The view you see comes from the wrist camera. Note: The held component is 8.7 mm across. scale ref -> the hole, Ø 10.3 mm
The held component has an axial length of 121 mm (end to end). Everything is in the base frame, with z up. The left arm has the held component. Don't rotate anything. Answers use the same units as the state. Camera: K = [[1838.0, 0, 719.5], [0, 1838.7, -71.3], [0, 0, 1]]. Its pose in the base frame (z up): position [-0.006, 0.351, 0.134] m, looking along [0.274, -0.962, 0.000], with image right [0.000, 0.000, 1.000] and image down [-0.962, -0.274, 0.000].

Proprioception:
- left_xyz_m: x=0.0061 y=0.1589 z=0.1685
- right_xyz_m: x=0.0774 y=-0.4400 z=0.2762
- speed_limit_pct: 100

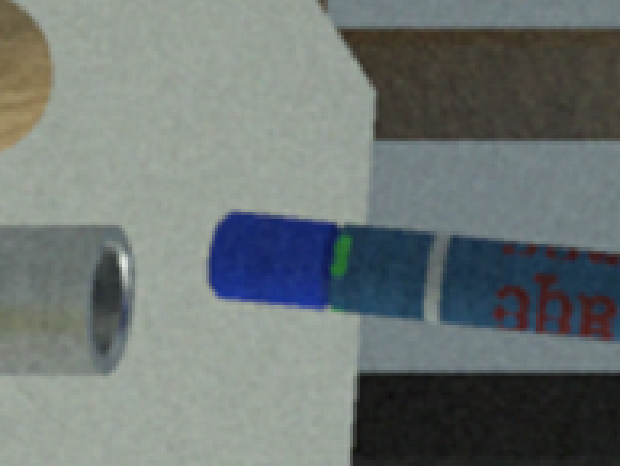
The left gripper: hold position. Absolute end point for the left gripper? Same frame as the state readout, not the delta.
x=0.0061 y=0.1589 z=0.1685

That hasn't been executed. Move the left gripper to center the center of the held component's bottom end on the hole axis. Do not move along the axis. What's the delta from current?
x=-0.0046 y=0.0027 z=0.0000
